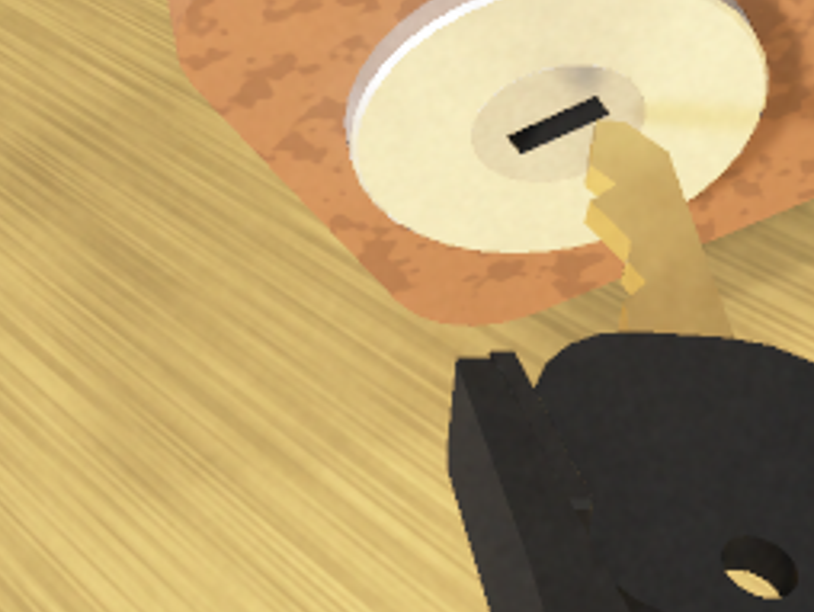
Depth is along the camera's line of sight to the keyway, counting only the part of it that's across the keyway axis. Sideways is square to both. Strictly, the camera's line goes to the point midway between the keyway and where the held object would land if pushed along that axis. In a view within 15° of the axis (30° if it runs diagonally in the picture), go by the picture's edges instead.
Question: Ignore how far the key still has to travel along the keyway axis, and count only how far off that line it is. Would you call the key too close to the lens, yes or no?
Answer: Yes
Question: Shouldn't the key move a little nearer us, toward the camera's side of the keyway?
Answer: No
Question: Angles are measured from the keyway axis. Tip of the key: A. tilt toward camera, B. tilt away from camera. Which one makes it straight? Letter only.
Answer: A
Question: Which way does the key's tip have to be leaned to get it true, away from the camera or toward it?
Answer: Toward
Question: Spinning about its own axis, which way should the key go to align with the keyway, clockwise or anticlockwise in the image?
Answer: It should go anticlockwise.
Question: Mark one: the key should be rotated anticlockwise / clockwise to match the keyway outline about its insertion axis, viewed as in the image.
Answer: anticlockwise
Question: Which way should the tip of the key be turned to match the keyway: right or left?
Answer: Left
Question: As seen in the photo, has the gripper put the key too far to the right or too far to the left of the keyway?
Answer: It has put it too far to the right.
